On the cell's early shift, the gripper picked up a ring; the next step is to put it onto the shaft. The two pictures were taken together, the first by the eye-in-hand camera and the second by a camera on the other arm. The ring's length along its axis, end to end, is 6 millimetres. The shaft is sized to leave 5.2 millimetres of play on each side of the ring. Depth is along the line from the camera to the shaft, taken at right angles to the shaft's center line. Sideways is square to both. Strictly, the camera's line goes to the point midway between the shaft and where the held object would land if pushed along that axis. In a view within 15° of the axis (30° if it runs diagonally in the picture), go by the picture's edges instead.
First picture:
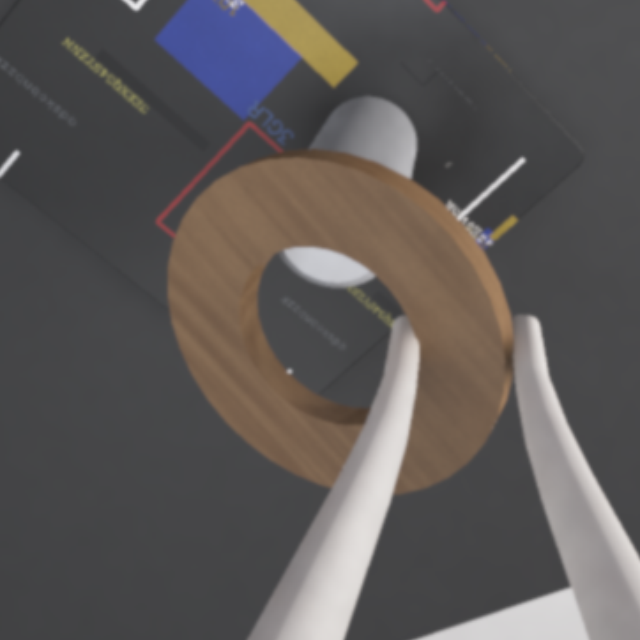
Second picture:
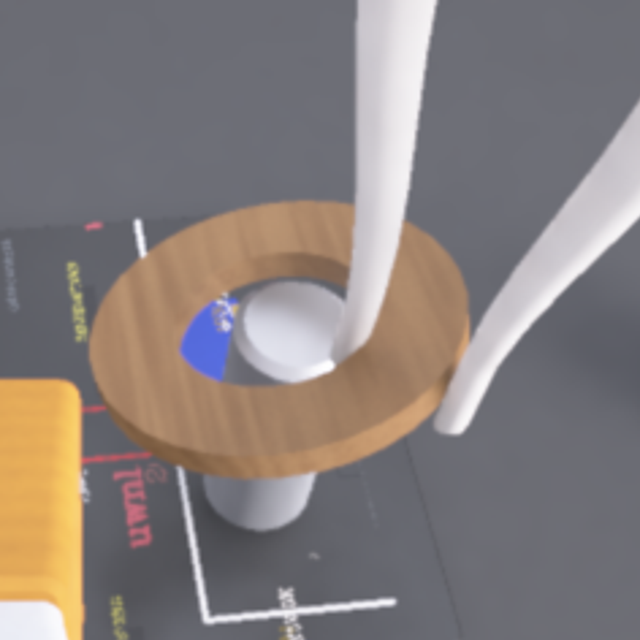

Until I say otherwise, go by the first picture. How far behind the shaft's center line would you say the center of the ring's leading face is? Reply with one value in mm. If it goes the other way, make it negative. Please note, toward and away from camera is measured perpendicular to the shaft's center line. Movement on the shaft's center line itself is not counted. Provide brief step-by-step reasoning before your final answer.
The first picture: leading end at (340,325), shaft at (332,234)
The second picture: leading end at (277,340), shaft at (297,323)
Let g be the gap along the axis, d the offset away from the first picture's camera, and s the offset to the right in the first picture
s ≈ 6.6 mm
In the first picture it looks 14.3 mm out along the axis: 0.42 g + 0.91 d - 0.05 s = 14.3
In the second picture it looks -3.6 mm out along the axis: 0.62 g - 0.59 d - 0.53 s = -3.6
Solving: g = 10.5 mm, d = 11.2 mm
So: 11.2
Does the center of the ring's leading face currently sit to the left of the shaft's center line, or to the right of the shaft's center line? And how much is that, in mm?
6.6 mm right
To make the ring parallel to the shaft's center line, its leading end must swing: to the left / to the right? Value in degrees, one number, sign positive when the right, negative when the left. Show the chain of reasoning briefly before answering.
Leading end at (340,325)
10 mm back along its center line: (312,352)
If it were straight, that would be at (331,355)
The difference has a component of 19.2 px to the left
At about 6.12 px/mm, that's 19.2 / 6.12 = 3.1 mm
Its rear end leans asin(3.1 / 10) = 18° that way, so its leading end points to the right
So: -18
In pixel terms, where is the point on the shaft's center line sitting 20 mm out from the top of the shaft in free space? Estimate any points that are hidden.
(312,283)
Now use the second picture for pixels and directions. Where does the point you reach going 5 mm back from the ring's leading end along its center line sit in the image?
(273,318)
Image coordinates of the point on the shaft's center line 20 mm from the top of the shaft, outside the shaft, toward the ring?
(315,253)
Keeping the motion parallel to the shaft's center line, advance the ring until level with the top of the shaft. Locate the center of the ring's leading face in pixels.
(268,374)
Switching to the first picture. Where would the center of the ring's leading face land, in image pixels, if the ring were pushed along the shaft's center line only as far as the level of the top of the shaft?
(348,297)
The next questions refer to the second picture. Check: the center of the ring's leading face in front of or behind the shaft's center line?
in front
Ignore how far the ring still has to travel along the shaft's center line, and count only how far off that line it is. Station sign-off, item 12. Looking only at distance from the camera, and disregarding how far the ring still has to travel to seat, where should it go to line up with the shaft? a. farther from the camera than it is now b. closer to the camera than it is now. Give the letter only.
a
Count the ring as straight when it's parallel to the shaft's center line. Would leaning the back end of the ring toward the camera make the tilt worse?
No
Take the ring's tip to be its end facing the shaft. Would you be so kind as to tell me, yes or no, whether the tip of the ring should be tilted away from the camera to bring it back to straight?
Yes
